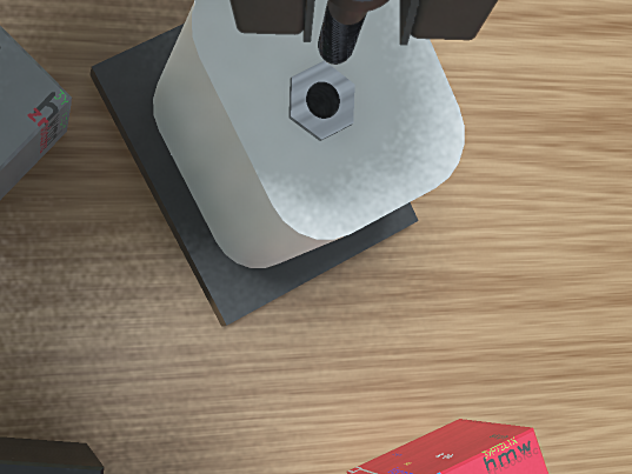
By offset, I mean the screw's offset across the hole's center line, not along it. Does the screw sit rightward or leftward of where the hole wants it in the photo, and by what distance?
Leftward, 10 mm
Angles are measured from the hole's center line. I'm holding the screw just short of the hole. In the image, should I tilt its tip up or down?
Down
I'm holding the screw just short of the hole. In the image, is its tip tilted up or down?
Up
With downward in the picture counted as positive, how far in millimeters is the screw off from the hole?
+4 mm
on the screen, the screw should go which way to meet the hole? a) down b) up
b
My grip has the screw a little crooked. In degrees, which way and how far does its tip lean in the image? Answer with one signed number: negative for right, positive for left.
-15°
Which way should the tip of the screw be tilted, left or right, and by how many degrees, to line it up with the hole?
Left, 15 degrees
